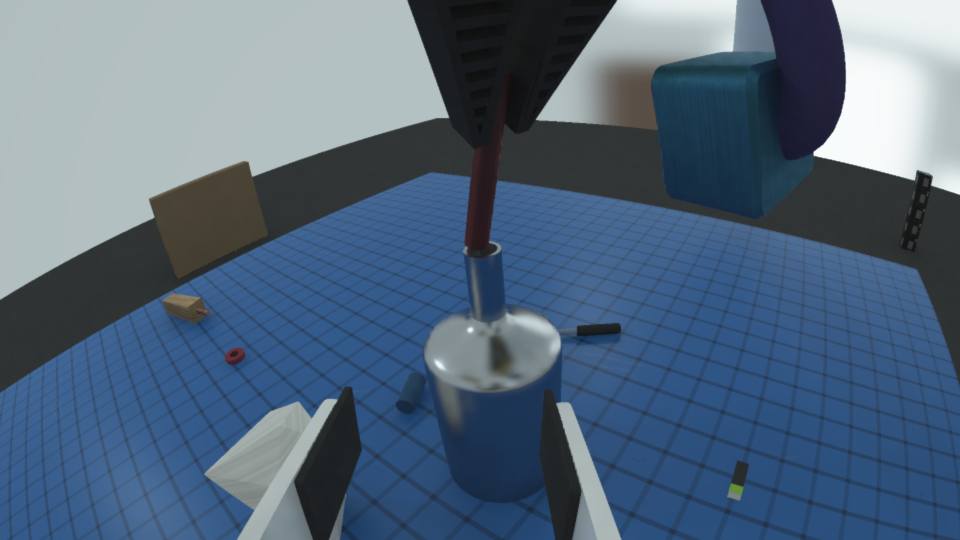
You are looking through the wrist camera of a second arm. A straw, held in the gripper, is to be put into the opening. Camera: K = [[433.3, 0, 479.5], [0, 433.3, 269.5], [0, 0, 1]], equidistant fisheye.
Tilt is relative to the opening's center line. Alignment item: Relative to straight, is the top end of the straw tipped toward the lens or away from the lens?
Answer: The top end is tipped 10° toward the lens.

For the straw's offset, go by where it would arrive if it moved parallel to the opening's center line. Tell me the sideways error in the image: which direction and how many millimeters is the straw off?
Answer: Left, 2.1 mm

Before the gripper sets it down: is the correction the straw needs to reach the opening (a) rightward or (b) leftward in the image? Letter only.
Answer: a

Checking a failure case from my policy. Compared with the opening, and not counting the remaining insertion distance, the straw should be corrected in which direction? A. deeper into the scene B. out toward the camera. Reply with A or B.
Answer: B

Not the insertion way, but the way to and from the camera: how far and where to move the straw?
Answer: 3.2 mm closer to the camera

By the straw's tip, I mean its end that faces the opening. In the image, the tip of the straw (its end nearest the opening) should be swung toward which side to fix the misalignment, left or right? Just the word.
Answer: right
